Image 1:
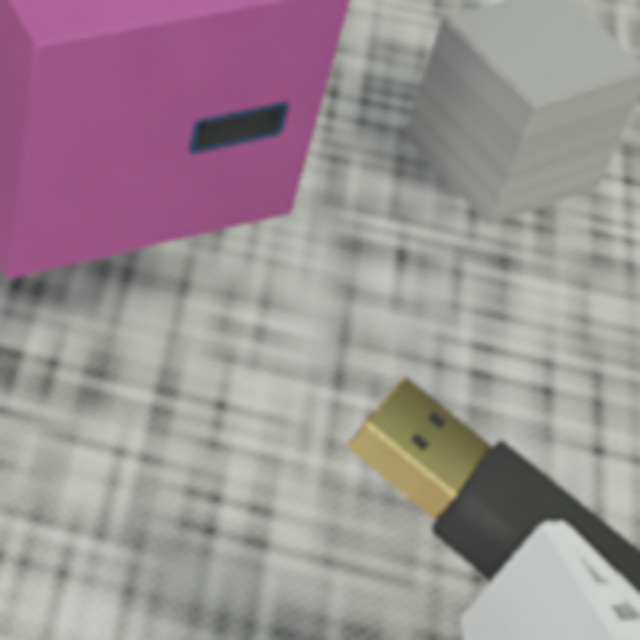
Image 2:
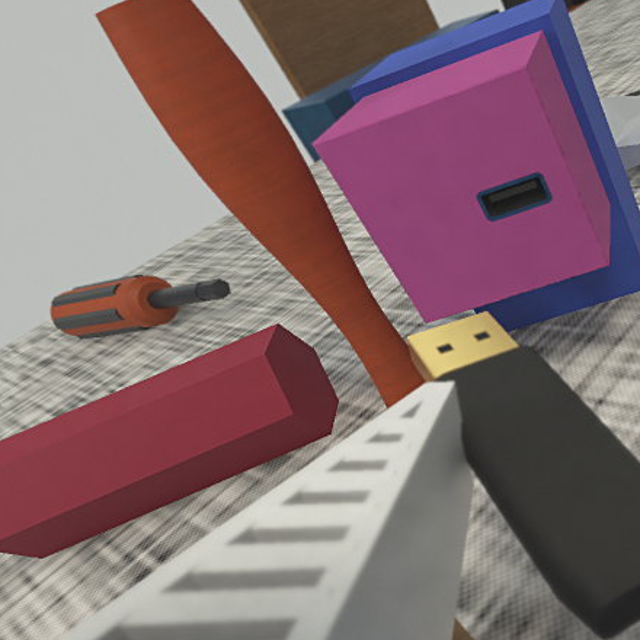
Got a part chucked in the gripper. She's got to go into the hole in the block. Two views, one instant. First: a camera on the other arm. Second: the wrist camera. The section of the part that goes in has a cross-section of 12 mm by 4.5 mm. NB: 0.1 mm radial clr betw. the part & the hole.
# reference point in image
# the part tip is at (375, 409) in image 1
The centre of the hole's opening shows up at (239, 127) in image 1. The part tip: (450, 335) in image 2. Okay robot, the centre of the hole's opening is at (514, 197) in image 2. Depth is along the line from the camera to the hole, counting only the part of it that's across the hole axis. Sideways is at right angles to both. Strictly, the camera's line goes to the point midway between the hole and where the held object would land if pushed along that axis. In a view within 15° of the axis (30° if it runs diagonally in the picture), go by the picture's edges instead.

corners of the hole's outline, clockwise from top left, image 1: (199, 123), (284, 105), (278, 132), (193, 150)
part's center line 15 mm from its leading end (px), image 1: (487, 501)
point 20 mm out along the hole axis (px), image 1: (312, 238)
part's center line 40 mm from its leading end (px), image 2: (596, 519)
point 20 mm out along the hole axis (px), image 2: (500, 243)
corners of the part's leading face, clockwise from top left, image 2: (405, 335), (487, 309), (491, 335), (411, 362)
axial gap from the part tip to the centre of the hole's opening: 44.1 mm
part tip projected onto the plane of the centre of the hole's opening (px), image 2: (494, 210)
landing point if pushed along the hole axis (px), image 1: (203, 141)
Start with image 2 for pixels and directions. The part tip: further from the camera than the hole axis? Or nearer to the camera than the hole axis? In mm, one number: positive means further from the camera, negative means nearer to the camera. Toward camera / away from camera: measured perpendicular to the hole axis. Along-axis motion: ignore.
4.2
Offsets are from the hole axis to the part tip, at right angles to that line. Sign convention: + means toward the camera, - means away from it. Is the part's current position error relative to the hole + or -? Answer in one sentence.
The error is -.
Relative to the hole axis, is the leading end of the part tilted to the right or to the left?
left
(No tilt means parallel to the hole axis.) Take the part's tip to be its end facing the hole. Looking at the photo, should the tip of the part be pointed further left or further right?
It should be pointed further right.
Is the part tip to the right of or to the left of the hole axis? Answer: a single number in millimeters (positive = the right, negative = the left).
-2.8
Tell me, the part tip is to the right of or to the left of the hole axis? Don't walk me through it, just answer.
left
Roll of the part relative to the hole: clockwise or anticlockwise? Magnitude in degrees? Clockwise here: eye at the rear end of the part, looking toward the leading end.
clockwise, 19.0°
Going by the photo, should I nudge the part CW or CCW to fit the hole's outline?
Nudge it 19.0° CCW.
